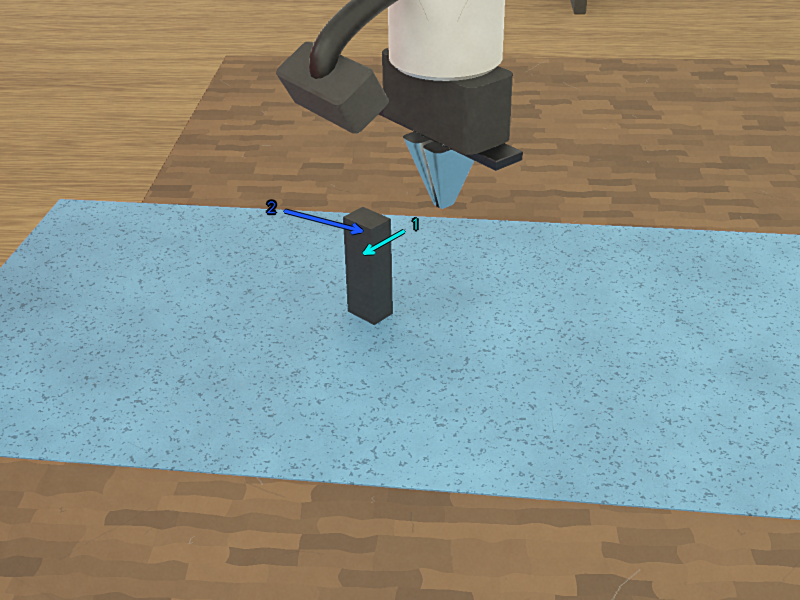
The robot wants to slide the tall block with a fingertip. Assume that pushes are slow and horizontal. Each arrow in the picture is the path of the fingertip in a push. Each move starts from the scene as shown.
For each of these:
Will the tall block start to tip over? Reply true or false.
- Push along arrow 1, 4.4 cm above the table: true
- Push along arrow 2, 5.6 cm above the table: true
